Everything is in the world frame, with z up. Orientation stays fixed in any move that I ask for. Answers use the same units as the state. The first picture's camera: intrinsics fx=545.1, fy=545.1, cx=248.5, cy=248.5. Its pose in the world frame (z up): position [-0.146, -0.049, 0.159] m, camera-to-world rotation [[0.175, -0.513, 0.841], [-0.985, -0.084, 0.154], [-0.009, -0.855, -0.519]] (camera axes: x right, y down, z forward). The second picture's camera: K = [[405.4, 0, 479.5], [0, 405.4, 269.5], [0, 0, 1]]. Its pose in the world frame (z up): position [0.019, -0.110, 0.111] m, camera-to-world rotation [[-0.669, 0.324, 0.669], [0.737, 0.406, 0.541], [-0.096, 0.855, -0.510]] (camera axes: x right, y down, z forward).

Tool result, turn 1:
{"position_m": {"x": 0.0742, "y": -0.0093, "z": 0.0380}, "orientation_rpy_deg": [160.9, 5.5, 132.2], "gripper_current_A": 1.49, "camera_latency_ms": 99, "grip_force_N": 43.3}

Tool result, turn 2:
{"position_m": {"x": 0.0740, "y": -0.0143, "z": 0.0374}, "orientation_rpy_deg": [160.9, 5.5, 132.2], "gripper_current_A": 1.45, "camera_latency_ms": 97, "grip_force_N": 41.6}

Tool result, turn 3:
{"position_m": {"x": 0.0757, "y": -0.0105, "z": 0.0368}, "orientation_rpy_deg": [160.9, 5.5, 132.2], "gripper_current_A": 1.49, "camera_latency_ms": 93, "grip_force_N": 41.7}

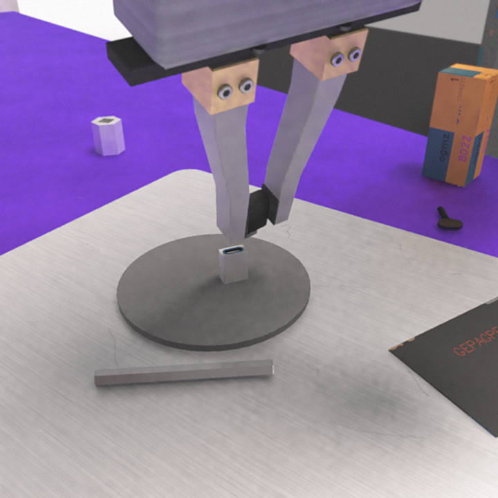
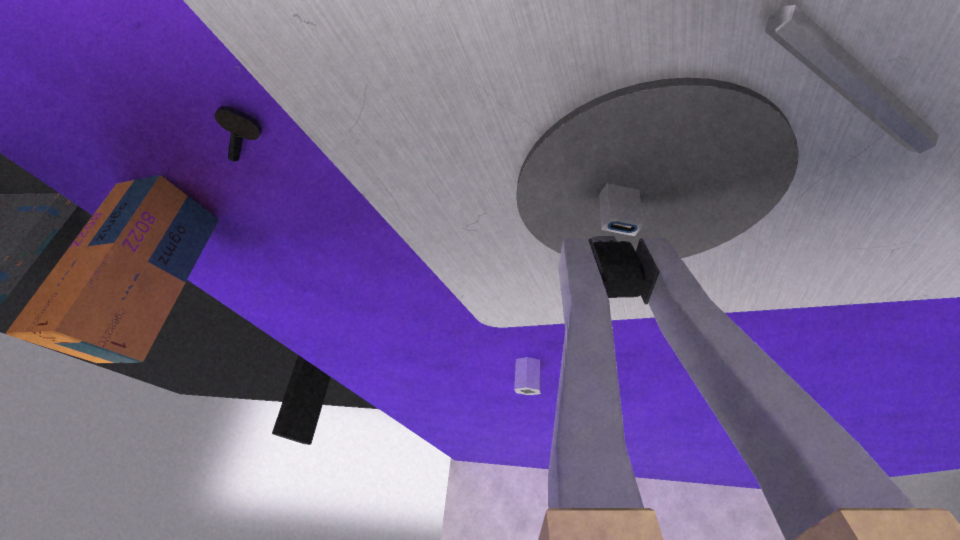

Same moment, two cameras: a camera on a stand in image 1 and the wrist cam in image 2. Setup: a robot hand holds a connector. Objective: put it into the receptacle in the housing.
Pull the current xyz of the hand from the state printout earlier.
{"x": 0.0757, "y": -0.0105, "z": 0.0368}
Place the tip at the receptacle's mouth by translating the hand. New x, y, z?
{"x": 0.0722, "y": -0.0029, "z": 0.0293}
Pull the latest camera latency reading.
93 ms
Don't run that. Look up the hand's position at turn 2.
{"x": 0.0740, "y": -0.0143, "z": 0.0374}
